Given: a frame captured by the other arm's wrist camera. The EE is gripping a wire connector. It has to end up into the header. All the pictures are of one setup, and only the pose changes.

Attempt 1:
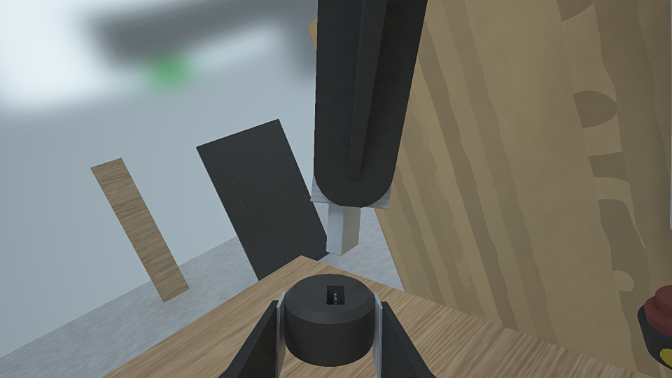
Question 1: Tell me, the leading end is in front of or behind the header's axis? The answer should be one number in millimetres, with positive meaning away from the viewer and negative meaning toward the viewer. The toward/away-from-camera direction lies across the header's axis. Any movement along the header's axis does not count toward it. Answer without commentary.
-0.7
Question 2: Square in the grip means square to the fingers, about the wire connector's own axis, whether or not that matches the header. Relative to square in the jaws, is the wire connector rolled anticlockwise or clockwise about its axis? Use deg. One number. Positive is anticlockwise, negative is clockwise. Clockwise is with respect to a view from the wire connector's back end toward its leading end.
-31
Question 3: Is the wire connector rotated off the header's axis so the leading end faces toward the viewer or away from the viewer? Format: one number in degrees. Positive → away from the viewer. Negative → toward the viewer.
1
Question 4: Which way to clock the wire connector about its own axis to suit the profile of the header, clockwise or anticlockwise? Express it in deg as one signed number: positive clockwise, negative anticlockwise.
-31

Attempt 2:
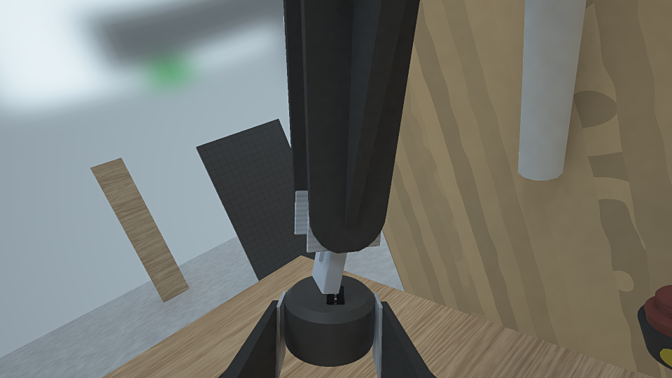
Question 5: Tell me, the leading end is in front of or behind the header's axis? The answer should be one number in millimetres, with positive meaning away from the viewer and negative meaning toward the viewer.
-3.1
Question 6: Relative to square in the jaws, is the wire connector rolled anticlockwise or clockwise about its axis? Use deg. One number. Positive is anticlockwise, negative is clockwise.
0
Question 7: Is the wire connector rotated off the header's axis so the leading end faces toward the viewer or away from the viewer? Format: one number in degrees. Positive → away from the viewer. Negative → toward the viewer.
1
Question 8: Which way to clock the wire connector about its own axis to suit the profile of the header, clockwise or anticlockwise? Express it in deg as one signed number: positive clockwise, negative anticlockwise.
20

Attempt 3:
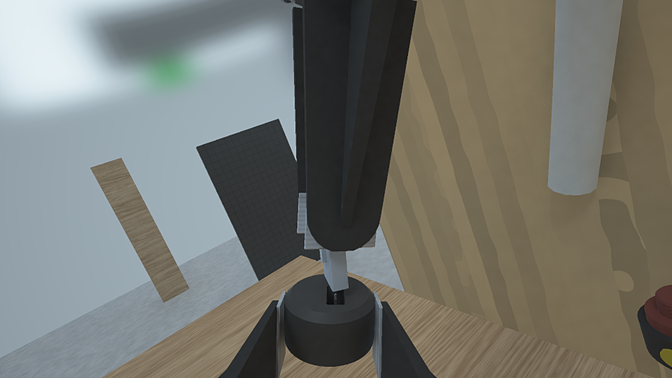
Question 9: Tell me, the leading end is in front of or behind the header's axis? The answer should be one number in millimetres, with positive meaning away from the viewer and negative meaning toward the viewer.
3.5
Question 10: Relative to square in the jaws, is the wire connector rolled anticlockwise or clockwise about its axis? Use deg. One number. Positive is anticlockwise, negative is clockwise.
0
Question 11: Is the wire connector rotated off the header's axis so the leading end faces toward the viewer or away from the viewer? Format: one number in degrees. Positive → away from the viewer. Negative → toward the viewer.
3
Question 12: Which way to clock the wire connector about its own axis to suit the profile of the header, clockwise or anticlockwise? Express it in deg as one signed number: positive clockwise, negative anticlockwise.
15

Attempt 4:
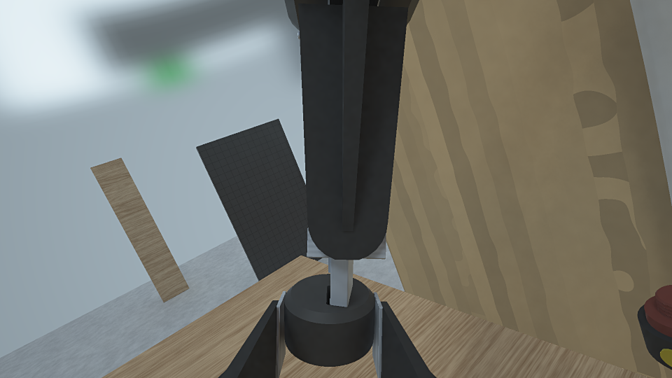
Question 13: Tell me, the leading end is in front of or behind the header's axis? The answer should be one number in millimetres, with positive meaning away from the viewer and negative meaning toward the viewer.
-1.6
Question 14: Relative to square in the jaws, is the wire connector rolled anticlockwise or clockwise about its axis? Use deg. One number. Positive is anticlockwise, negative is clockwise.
-11
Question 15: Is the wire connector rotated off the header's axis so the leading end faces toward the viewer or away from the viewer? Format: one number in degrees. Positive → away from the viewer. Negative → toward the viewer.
7
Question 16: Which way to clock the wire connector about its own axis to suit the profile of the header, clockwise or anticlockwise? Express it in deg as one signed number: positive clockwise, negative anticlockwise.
-11

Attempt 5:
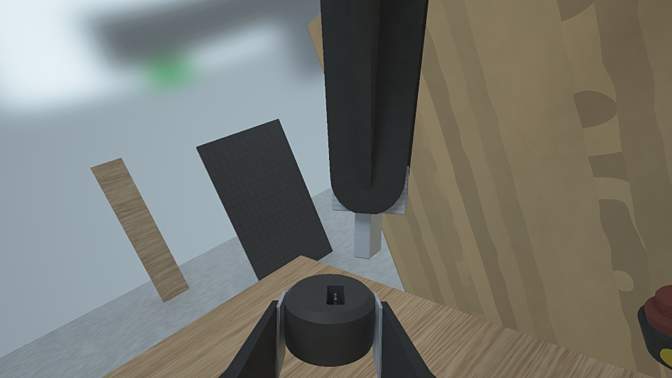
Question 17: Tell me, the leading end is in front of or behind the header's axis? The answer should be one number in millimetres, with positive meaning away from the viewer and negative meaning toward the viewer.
4.3
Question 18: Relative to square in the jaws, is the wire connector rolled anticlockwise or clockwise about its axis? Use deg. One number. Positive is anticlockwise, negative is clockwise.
-10
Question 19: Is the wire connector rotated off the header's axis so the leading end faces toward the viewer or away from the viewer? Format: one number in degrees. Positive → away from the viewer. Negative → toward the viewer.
-5
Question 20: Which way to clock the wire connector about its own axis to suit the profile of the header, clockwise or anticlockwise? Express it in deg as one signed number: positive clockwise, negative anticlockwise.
-27
